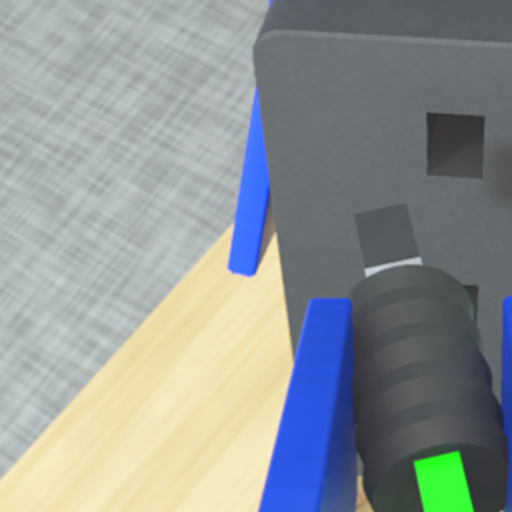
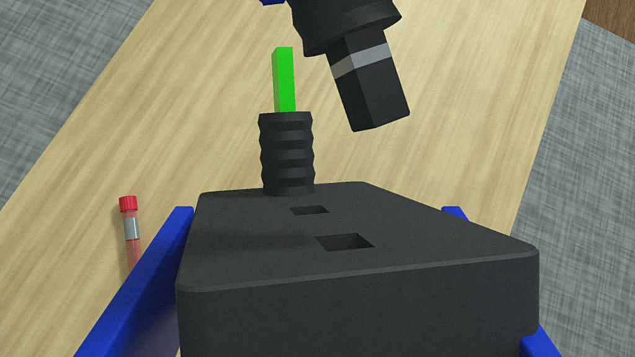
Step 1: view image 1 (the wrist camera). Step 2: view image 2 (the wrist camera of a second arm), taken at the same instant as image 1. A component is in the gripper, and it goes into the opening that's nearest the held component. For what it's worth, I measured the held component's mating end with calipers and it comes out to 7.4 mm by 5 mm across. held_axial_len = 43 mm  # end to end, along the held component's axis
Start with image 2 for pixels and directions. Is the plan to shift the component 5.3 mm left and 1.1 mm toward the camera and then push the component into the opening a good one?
No. Tilt the component's back end 17° right and 2° away from the camera, pivoting on its tip. Twist it 7° clockwise, as seen from its back end. Then make that move, and guide it straight in.
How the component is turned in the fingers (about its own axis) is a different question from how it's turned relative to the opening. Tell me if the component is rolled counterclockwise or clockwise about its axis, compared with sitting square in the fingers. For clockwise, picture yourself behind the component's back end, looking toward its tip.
counterclockwise
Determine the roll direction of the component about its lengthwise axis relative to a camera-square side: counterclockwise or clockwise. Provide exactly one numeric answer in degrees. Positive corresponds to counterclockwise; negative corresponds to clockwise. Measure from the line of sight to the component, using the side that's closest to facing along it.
24
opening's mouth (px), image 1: (455, 146)
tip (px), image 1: (385, 234)
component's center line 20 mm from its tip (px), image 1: (423, 401)
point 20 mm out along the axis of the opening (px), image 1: (436, 280)
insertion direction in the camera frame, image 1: [0.08, -0.68, 0.73]
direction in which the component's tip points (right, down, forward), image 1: [-0.20, -0.70, 0.69]
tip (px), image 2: (380, 124)
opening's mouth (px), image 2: (342, 241)
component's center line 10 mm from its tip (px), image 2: (354, 47)
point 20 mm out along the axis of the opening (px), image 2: (336, 83)
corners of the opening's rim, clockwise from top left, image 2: (313, 236), (356, 232), (375, 247), (326, 251)
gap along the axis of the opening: 14.7 mm
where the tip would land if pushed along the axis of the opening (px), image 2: (384, 238)
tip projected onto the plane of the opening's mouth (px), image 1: (404, 139)
